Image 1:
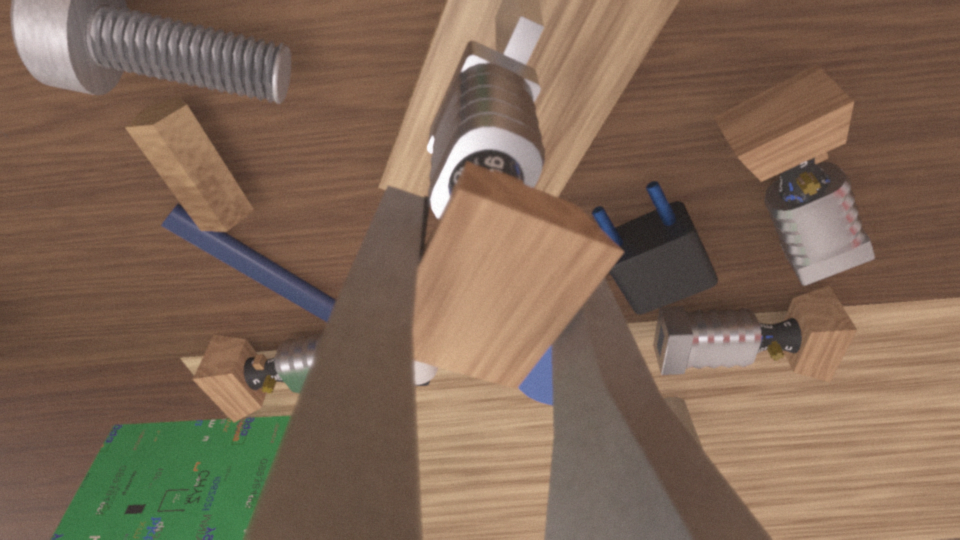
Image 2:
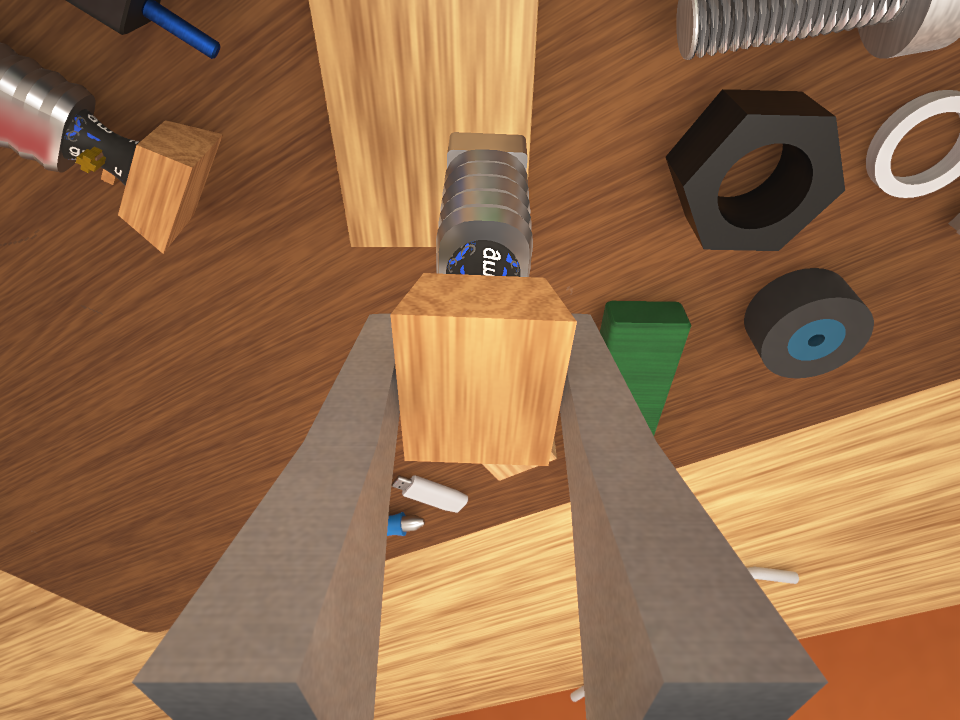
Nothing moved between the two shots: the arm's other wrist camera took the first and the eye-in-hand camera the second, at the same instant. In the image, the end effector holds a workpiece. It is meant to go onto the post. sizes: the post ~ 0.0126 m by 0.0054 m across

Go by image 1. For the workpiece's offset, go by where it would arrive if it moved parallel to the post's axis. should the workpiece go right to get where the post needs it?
yes

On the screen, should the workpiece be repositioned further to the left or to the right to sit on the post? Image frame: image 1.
It should be repositioned further to the right.

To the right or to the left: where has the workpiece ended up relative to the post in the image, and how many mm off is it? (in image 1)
To the left, 8.7 mm

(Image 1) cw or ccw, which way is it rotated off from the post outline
cw

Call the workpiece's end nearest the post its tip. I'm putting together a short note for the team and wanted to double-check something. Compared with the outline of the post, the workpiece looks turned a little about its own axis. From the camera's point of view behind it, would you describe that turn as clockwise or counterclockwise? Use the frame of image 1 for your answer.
Clockwise

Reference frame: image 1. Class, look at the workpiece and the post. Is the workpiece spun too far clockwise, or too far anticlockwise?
clockwise

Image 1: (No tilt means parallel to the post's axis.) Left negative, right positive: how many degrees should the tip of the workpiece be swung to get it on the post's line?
2.0°

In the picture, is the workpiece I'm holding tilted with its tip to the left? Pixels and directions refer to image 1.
Yes

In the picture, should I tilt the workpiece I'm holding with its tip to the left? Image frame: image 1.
No

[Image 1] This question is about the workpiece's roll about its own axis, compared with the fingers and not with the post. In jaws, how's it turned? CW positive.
+1.9°

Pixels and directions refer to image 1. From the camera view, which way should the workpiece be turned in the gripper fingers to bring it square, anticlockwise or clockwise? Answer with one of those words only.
anticlockwise

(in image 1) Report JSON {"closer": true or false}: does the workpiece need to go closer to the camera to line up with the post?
{"closer": true}

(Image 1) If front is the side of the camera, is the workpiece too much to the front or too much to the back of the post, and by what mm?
Too much to the back, 11.2 mm.
